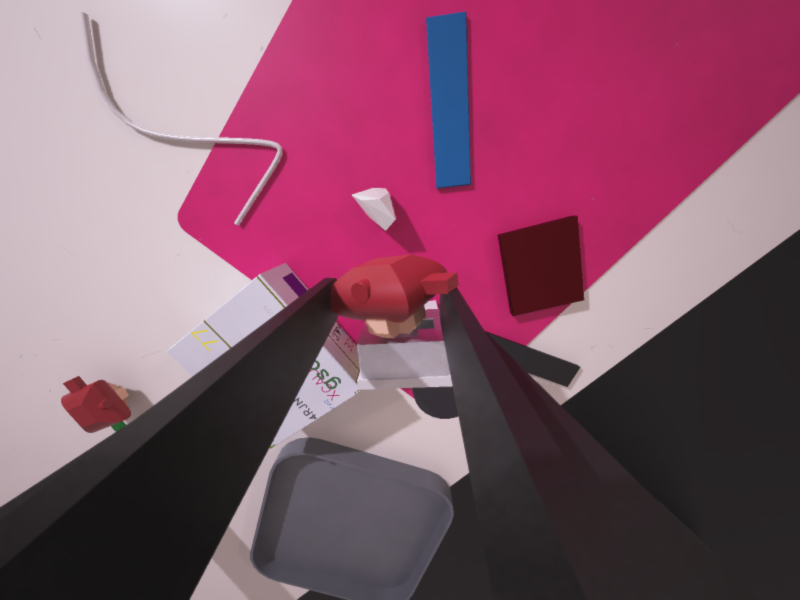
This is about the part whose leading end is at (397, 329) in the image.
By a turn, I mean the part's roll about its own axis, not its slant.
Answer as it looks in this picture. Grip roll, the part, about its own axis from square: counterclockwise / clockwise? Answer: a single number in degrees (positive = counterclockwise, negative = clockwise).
-28
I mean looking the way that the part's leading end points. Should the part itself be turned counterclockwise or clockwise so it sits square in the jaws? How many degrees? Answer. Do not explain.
Counterclockwise, 28°
